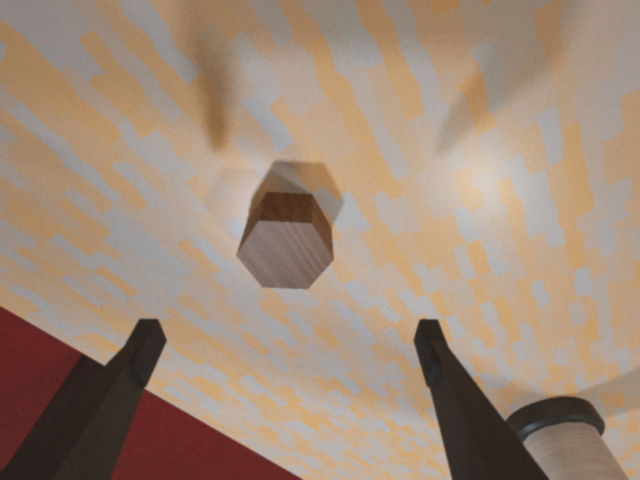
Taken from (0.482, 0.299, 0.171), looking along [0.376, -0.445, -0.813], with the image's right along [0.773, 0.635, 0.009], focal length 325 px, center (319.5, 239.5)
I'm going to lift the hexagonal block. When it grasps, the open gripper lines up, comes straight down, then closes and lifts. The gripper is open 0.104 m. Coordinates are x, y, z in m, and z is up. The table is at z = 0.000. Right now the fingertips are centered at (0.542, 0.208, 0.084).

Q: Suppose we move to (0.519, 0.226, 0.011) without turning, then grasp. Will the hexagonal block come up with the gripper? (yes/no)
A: no

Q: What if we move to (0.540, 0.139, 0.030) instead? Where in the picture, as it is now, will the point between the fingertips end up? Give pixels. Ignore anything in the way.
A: (228, 315)

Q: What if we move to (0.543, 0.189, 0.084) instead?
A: (266, 351)
